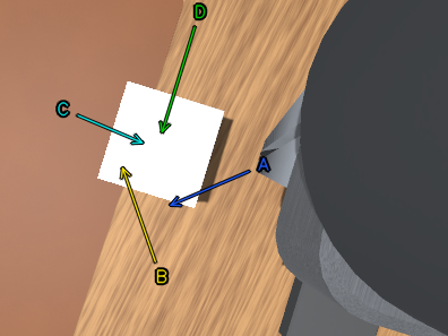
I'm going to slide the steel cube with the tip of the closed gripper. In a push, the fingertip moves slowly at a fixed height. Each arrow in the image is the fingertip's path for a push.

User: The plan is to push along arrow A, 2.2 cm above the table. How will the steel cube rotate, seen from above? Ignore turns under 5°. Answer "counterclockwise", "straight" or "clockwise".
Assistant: clockwise

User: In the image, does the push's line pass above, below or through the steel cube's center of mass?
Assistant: Below it

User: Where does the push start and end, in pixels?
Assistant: From [249, 171] to [170, 204]
